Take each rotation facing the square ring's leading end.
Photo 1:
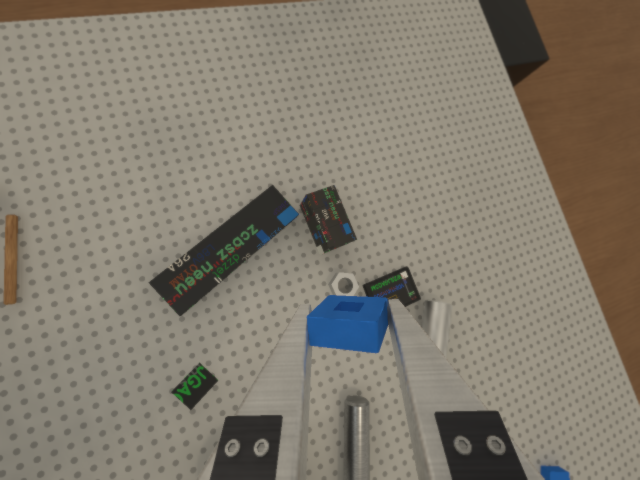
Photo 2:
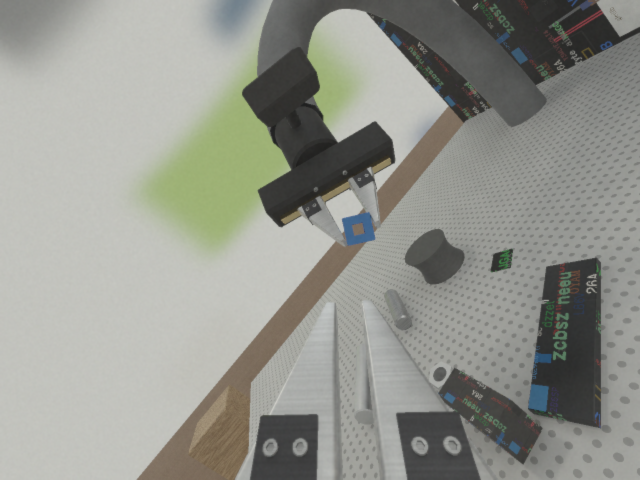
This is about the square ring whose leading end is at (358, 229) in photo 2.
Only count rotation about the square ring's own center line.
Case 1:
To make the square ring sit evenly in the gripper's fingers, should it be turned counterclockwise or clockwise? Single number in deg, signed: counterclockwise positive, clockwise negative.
16
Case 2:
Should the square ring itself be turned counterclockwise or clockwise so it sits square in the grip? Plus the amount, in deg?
Counterclockwise, 16°
